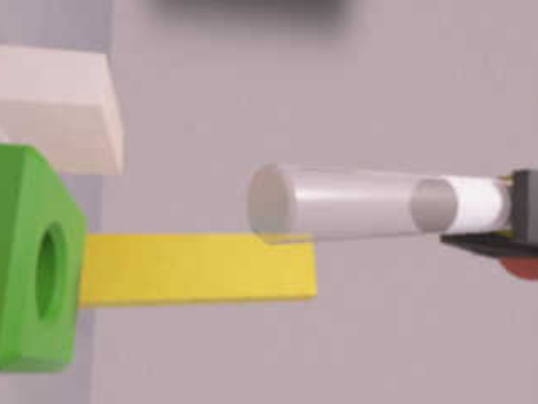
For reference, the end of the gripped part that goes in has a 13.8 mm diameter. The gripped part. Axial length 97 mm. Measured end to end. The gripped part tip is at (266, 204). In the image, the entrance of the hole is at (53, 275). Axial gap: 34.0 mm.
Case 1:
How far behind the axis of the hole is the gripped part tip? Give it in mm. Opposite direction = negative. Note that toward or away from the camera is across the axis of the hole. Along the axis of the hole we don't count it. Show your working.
Tip at (266, 204), hole at (53, 275)
Gap along the axis ≈ 34.0 mm
Pushed straight in, it lands at (48, 190)
Its miss has a component of 8.0 px toward the viewer
Scale that way ≈ 1.87 px/mm
Offset = 8.0 / 1.87 = 4.3 mm
So: -4.3

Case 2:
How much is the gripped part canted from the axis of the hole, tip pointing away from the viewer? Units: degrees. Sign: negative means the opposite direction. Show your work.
If it were straight, the gripped part would be seen about 97° from end-on
It's seen about 126° from end-on
Its back end leans 126 - 97 = 29° away from the viewer, so its tip points toward the viewer
So: -29

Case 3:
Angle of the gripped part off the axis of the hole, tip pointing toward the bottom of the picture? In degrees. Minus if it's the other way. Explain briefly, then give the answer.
Tip at (266, 204)
50 mm back along its center line: (437, 205)
If it were straight, that would be at (521, 221)
The difference has a component of 20.0 px toward the top of the picture
At about 4.61 px/mm, that's 20.0 / 4.61 = 4.3 mm
Its back end leans asin(4.3 / 50) = 5° that way, so its tip points toward the bottom of the picture
So: 5

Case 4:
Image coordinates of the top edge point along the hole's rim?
(54, 230)

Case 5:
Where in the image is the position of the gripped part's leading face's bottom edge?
(267, 241)

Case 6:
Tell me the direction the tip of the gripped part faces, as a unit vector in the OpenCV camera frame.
[-0.75, 0.06, -0.66]

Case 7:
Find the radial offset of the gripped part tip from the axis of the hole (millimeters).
14.0 mm
